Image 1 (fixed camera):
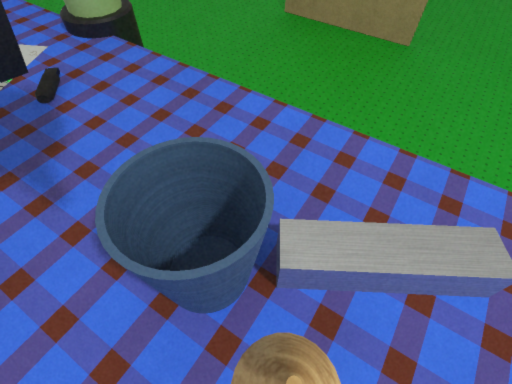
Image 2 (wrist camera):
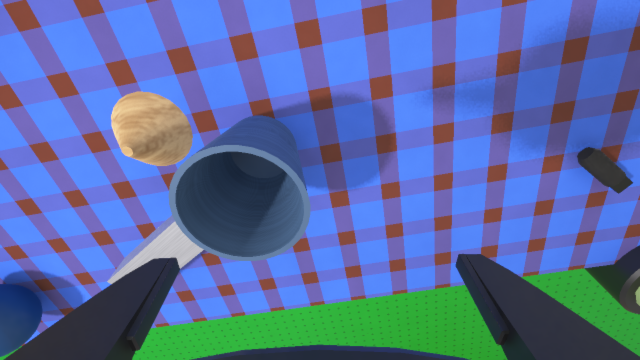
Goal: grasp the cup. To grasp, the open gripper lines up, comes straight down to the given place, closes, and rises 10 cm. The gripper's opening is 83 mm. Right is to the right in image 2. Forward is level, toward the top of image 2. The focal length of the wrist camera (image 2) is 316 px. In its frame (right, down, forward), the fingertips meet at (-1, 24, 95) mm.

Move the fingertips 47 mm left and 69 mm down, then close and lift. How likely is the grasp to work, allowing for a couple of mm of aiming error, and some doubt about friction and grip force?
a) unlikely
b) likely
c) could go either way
a
